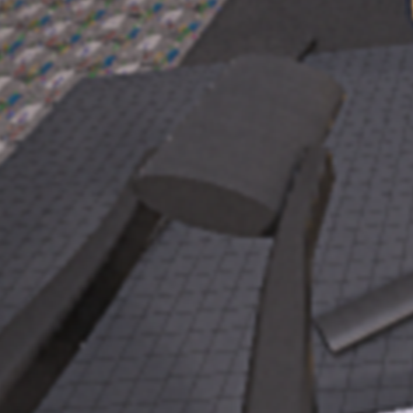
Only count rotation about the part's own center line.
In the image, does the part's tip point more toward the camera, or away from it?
away
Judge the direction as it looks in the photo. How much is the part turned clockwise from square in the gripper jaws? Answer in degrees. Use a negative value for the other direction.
+19
